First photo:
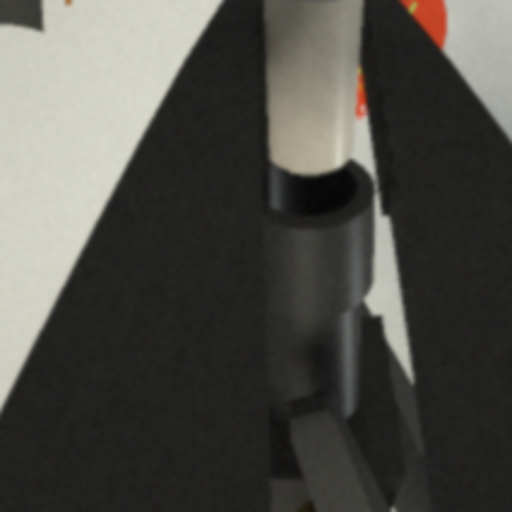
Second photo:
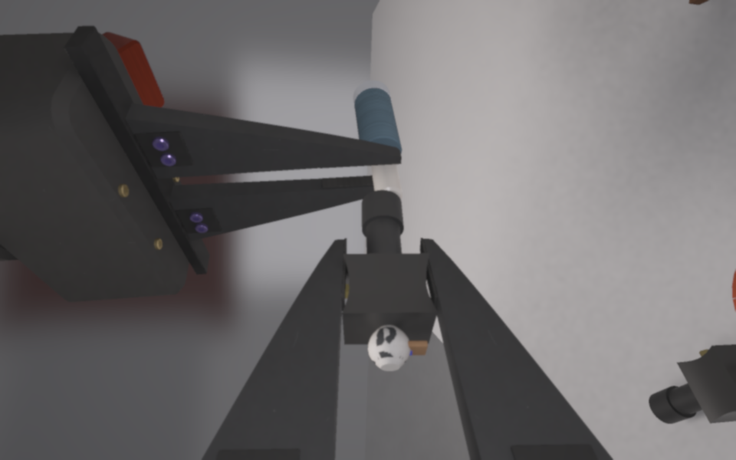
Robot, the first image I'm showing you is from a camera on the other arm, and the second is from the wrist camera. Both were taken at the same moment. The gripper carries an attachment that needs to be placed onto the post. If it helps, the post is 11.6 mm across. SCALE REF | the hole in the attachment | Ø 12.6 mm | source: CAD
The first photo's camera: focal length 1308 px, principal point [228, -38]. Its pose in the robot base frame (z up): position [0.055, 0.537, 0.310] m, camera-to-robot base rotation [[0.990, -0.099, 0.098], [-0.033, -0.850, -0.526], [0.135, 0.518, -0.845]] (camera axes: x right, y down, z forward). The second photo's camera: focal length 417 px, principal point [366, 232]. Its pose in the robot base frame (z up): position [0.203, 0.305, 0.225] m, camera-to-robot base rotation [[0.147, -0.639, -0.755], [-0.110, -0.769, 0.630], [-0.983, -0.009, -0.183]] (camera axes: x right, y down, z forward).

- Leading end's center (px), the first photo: [308, 185]
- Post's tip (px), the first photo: [307, 149]
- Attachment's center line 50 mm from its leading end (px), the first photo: [310, 471]
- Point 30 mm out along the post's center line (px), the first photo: [301, 317]
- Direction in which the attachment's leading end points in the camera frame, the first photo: [-0.03, -0.90, -0.44]
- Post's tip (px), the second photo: [389, 198]
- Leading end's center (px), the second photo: [381, 203]
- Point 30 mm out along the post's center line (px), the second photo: [399, 255]
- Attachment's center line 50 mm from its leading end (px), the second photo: [387, 308]
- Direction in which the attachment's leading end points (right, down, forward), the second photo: [-0.02, -0.77, 0.64]
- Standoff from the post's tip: 2.7 mm
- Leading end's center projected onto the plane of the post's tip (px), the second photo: [380, 199]
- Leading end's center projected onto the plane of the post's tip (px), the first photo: [308, 169]
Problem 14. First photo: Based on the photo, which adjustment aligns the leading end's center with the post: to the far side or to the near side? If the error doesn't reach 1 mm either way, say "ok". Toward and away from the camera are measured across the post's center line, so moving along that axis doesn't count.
Far side
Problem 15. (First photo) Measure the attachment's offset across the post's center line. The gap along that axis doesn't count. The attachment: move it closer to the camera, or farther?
Farther
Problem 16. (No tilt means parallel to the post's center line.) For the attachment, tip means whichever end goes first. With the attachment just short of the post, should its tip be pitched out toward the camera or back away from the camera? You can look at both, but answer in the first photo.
Out toward the camera
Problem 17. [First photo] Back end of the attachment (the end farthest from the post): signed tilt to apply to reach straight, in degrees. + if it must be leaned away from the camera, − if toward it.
5°
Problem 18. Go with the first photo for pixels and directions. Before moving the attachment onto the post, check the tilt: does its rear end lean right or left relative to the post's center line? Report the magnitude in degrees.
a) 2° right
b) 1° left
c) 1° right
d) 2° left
a
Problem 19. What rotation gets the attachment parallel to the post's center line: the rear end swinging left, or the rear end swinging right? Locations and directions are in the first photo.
Left
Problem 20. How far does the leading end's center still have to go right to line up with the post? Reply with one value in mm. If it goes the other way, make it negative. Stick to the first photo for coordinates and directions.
-0.2
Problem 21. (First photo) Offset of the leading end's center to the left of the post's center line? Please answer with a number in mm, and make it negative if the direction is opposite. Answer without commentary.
-0.2
